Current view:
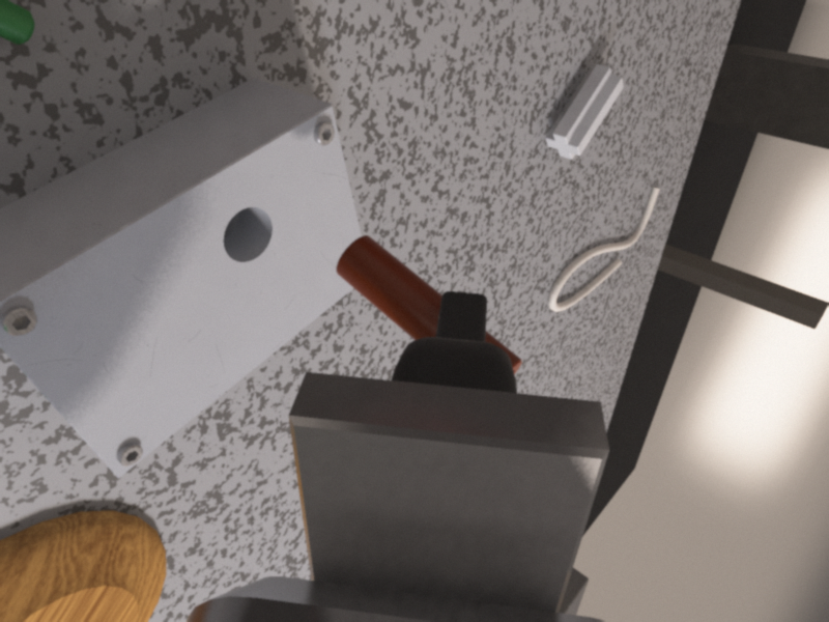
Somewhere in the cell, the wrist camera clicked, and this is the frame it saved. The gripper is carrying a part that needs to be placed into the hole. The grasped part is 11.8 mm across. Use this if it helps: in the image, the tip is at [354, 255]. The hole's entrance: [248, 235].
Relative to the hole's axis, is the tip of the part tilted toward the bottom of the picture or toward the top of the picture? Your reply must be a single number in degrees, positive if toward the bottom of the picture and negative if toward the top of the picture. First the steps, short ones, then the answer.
Tip at [354, 255]
20 mm back along its center line: [416, 307]
If it were straight, that would be at [417, 288]
The difference has a component of 17.3 px toward the bottom of the picture
At about 4.48 px/mm, that's 17.3 / 4.48 = 3.9 mm
Its tail end leans asin(3.9 / 20) = 11° that way, so its tip points toward the top of the picture
=> -11

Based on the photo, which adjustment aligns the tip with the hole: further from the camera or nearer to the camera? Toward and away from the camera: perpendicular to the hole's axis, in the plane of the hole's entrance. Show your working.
Tip at [354, 255], hole at [248, 235]
Gap along the axis ≈ 28.6 mm
Pushed straight in, it lands at [278, 217]
Its miss has a component of 17.9 px further from the camera
Scale that way ≈ 2.99 px/mm
Offset = 17.9 / 2.99 = 6.0 mm
=> Nearer

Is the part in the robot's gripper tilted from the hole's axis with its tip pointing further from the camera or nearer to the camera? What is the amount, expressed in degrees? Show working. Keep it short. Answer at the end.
If it were straight, the part would be seen about 51° from end-on
It's seen about 65° from end-on
Its tail end leans 65 - 51 = 14° further from the camera, so its tip points nearer to the camera
=> Nearer, 14°
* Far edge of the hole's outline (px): [268, 244]
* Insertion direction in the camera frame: [-0.75, -0.40, 0.53]
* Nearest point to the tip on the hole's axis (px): [324, 277]
